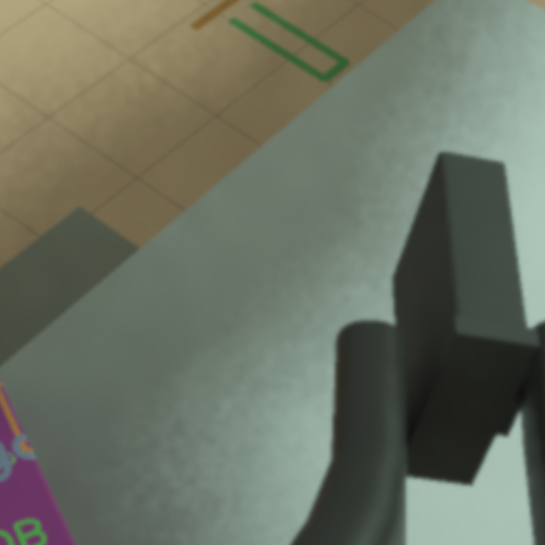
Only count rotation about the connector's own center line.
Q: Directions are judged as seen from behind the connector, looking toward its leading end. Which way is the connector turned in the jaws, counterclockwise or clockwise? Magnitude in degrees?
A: clockwise, 16°

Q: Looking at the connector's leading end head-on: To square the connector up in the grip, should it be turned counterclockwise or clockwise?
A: clockwise
